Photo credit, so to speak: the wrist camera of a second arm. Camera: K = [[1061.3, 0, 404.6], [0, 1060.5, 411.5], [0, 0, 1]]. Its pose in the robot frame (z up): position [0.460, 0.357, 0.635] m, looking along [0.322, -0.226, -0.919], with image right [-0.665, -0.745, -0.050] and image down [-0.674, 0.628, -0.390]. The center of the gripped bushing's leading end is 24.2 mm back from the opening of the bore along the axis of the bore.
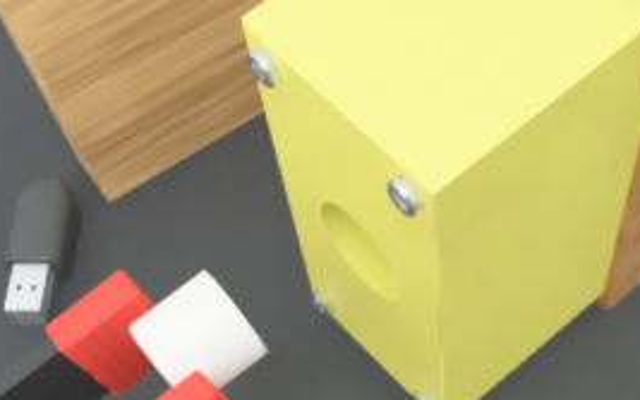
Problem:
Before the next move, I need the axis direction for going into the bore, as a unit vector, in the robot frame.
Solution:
[0.00, -1.00, 0.00]
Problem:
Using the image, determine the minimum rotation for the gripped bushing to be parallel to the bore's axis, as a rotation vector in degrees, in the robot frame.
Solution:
[6, 0, 4]
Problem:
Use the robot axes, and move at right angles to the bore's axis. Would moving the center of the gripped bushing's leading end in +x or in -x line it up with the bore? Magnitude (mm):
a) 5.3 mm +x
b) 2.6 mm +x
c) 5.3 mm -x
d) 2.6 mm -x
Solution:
c
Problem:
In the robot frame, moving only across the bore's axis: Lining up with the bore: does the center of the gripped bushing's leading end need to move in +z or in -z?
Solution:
-z
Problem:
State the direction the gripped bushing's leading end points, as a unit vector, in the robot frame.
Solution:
[-0.07, -0.99, 0.10]
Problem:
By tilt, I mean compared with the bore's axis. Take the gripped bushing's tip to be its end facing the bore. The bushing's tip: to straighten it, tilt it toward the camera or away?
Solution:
Away, by 7°.
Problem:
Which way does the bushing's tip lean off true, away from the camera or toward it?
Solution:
Toward
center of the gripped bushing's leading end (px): (236, 311)
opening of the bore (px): (360, 252)
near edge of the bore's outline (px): (375, 242)
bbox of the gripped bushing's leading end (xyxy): [204, 270, 267, 351]
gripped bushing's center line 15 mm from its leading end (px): (167, 363)
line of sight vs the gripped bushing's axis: 88°
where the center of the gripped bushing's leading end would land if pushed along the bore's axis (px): (340, 230)
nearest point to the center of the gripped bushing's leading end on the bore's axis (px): (256, 334)
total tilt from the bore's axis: 7°
